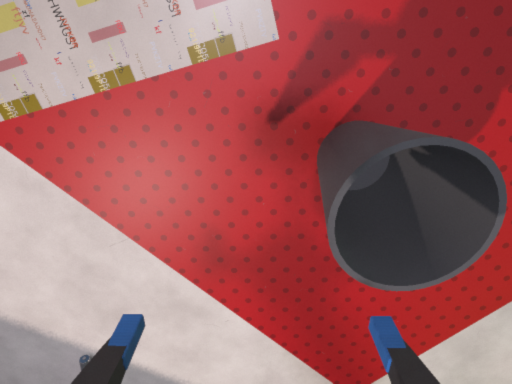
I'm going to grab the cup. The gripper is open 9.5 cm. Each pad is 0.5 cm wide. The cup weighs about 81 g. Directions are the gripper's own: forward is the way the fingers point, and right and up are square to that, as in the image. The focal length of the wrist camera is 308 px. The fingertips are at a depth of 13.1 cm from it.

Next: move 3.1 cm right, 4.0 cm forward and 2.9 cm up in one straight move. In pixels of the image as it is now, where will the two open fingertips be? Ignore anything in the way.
(224, 215) and (412, 216)

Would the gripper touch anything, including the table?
No
